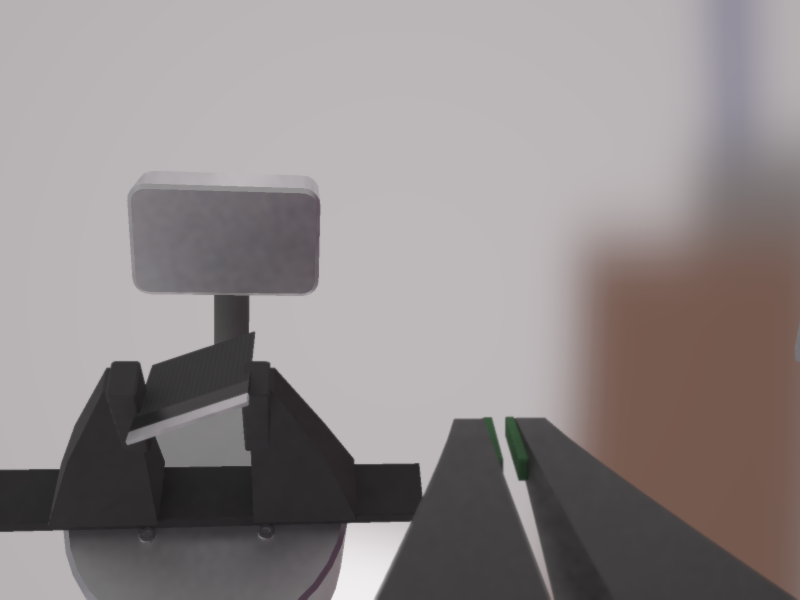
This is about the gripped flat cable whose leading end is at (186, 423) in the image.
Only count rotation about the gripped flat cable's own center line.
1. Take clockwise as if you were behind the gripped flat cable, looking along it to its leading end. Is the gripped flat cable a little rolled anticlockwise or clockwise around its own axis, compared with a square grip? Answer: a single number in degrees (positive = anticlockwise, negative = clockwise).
-21

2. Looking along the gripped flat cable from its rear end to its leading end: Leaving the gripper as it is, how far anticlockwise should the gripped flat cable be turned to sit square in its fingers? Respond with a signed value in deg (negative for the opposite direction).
+21

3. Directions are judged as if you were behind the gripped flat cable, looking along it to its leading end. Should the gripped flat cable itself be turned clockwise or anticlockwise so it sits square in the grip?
anticlockwise

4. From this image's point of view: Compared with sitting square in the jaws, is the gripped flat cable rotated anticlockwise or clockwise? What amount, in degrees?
21 degrees anticlockwise
